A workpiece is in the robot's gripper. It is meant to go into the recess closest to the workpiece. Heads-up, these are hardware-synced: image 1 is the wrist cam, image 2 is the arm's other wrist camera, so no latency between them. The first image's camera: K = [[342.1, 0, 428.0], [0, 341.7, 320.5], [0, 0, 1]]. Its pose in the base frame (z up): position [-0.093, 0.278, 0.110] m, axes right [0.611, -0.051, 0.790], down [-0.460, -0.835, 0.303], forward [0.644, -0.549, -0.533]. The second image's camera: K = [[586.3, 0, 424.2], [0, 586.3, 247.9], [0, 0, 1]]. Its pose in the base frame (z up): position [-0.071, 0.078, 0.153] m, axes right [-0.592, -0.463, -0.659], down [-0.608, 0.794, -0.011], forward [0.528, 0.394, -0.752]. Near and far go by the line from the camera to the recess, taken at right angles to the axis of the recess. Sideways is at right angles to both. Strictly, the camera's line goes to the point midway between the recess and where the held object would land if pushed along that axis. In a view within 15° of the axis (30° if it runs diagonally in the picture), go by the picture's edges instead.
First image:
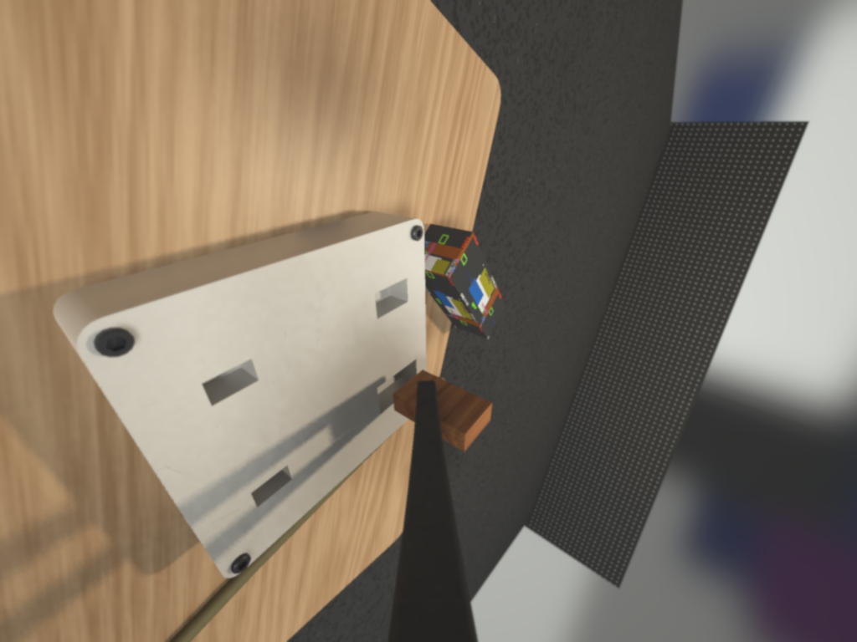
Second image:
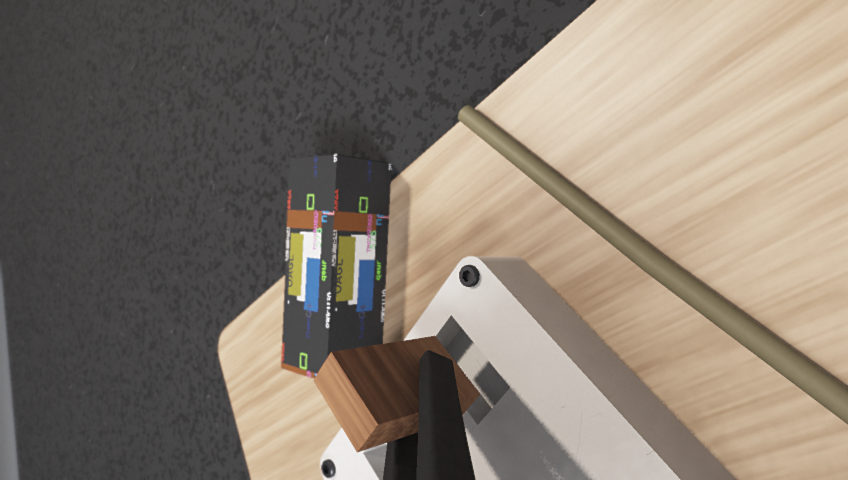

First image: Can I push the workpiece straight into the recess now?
Yes. It's lined up and straight, so guide it straight in.
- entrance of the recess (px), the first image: (398, 385)
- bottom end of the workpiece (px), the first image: (408, 389)
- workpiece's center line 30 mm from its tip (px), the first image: (463, 418)
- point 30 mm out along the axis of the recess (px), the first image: (451, 414)
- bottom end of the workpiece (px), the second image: (447, 376)
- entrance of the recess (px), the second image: (464, 368)
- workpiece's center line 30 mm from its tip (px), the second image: (366, 395)
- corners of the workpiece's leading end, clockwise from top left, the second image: (435, 335), (480, 393), (460, 418), (417, 359)
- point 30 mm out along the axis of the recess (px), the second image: (388, 386)
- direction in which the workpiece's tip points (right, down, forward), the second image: [0.66, 0.01, 0.75]
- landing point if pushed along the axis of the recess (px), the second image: (461, 372)
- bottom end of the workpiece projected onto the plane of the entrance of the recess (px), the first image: (398, 383)
